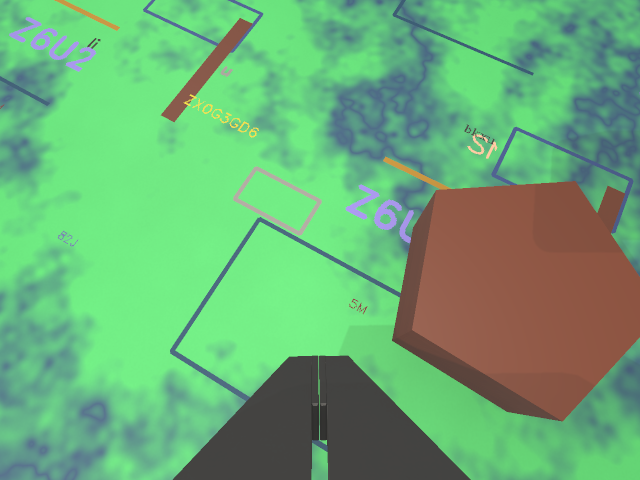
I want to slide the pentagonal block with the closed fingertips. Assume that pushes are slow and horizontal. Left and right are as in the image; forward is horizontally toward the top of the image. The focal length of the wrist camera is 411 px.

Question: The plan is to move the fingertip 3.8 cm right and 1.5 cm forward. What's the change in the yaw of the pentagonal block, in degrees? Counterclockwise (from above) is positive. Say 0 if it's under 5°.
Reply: 0
